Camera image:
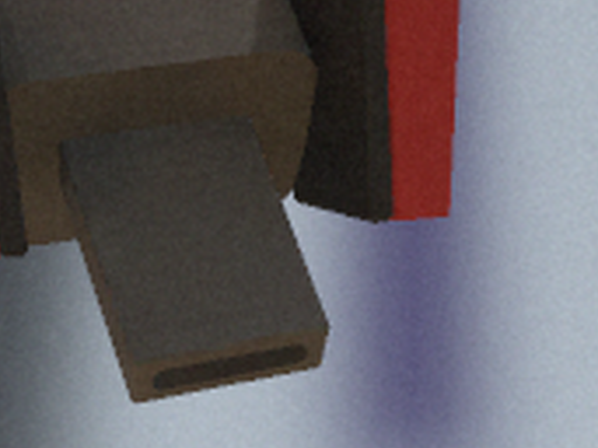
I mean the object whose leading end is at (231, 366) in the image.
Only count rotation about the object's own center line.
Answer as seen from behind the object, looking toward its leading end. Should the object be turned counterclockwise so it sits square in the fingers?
yes
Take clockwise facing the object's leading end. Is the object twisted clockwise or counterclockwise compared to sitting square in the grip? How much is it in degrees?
counterclockwise, 5°
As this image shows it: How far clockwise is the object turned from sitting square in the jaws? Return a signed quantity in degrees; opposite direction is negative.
-5
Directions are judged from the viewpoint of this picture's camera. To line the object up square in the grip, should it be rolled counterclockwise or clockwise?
clockwise
